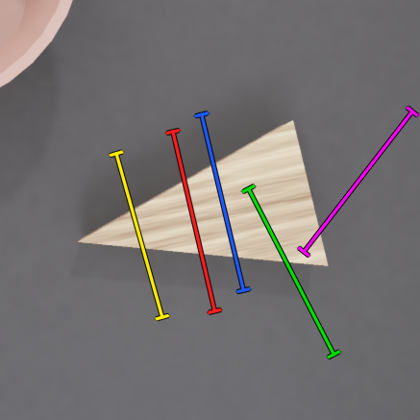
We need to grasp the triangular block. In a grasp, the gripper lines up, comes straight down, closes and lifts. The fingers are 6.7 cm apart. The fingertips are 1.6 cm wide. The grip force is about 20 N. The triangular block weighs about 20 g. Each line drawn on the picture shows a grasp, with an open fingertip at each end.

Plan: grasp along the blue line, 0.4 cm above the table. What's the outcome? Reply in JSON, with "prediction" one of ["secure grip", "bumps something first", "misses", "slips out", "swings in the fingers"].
{"prediction": "secure grip"}
